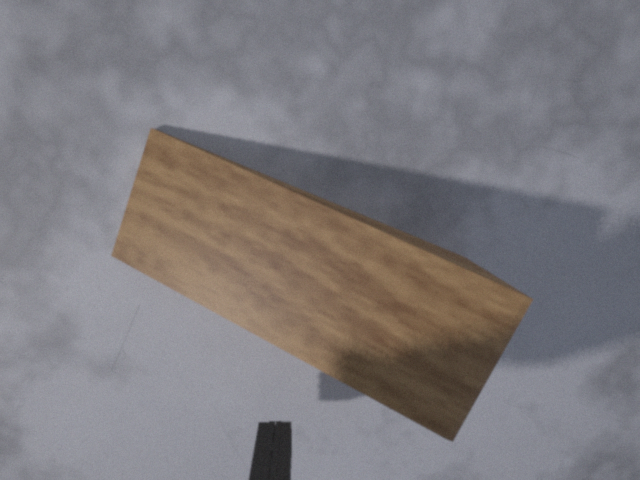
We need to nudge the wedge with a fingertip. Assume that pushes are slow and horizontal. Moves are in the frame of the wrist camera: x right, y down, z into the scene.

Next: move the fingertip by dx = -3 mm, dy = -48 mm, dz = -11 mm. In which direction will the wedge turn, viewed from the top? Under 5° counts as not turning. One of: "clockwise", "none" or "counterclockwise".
clockwise

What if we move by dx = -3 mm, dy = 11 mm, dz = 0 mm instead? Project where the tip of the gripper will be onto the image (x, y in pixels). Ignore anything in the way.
(266, 466)
